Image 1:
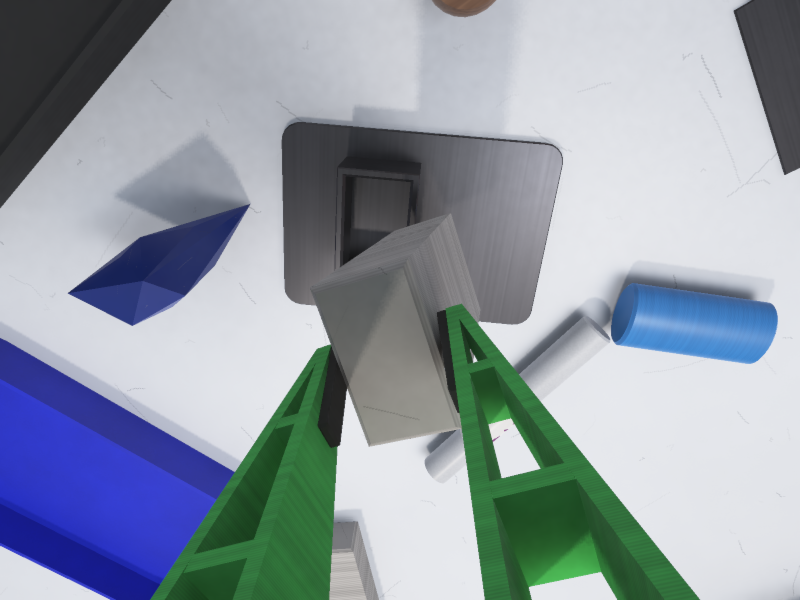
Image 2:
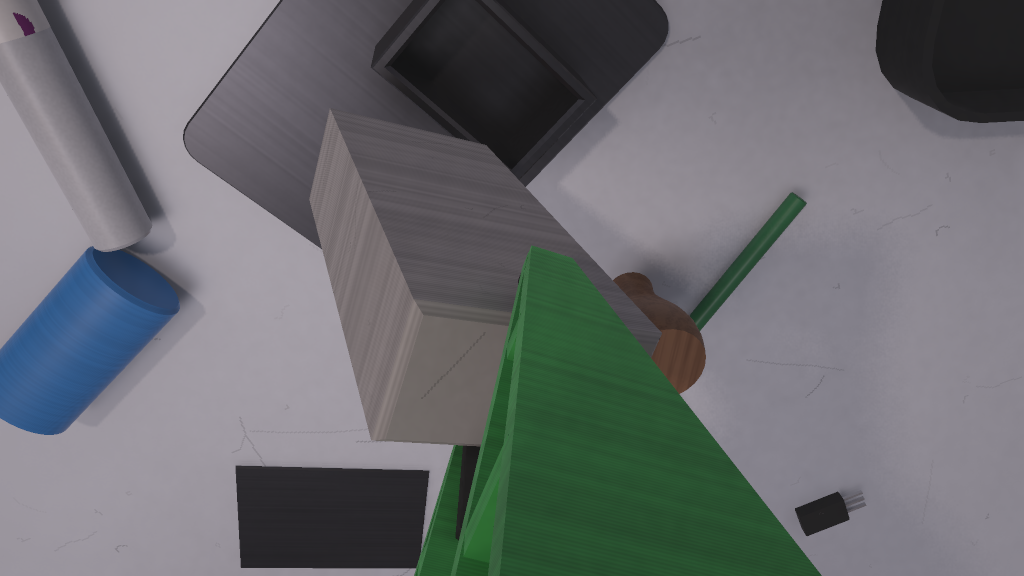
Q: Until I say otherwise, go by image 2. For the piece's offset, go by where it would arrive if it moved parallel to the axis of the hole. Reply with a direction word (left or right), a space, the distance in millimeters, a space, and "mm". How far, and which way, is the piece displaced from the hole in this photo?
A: left 20.8 mm
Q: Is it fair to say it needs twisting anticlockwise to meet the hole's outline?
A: No
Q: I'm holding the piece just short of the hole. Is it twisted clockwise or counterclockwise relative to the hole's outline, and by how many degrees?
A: Counterclockwise, 24 degrees.
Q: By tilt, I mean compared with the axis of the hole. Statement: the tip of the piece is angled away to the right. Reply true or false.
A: false
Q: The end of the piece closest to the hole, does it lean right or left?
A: It leans left.
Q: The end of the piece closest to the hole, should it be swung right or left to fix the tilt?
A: It should be swung right.
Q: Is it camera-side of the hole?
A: No.
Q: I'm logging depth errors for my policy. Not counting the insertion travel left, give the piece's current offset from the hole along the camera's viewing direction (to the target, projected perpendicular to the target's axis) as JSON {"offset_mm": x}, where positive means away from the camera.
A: {"offset_mm": 11.7}
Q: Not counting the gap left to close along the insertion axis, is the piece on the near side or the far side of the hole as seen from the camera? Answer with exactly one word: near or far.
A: far
